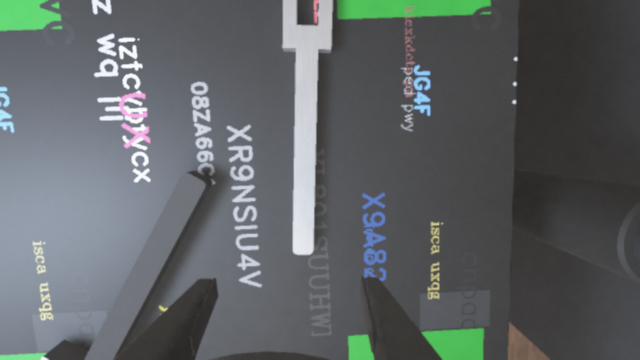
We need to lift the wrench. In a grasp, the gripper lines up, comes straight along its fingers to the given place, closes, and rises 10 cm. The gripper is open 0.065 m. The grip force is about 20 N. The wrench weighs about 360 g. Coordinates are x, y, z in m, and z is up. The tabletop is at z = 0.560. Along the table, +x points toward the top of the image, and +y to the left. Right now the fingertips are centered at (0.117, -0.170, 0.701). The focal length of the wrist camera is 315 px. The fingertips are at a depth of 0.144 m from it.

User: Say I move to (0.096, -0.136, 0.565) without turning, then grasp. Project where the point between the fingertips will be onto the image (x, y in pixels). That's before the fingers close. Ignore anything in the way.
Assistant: (262, 240)

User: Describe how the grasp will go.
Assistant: A finger hits the wrench on the way in.

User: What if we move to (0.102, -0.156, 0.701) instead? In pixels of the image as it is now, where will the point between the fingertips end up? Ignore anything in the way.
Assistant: (260, 318)

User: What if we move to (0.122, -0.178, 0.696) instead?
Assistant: (308, 271)
